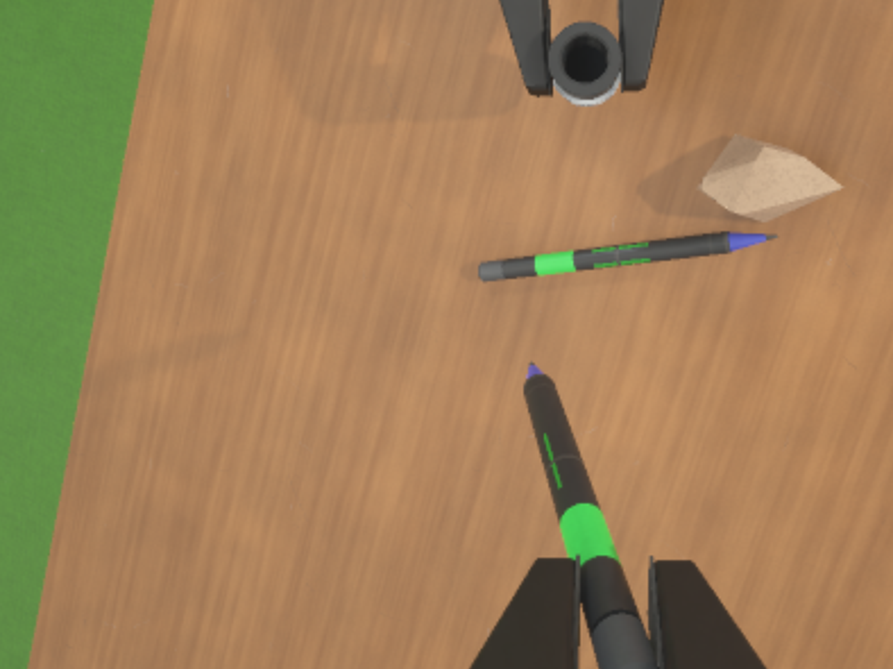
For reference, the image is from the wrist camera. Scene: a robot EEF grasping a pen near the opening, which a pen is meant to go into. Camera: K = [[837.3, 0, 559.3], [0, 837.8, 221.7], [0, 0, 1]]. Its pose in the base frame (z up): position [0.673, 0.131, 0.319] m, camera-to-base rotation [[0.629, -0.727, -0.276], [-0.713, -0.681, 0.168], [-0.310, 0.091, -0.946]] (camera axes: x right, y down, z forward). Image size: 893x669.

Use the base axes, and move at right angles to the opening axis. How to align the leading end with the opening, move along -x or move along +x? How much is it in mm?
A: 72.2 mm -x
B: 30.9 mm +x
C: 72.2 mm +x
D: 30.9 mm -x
C
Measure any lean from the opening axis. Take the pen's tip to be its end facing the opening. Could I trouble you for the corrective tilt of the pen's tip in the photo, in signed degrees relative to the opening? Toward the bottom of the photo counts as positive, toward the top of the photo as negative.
+6°
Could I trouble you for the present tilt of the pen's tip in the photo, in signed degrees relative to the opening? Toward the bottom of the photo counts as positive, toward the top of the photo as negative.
-6°
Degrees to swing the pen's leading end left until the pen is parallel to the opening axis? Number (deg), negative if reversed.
-11
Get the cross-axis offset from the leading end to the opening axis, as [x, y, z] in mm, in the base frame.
[72.2, 44.7, -2.5]
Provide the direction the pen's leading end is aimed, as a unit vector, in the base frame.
[-0.20, 0.42, -0.88]
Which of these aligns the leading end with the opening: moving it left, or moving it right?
right
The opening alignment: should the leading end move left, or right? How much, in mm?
right, 14.4 mm
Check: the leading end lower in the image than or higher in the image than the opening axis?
lower
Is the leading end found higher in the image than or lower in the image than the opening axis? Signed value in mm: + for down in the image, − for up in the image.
83.7
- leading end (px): x=530, y=363
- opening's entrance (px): x=584, y=59
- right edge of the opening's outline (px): x=608, y=58
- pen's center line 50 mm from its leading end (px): x=558, y=450
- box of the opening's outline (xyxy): [561, 35, 608, 82]
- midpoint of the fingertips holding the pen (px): x=614, y=584
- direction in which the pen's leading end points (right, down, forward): [-0.15, -0.22, 0.96]
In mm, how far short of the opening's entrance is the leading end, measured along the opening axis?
Can't tell exactly when looking along the axis: about 0 to 19 mm. A side view would settle it.
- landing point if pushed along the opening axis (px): x=534, y=349
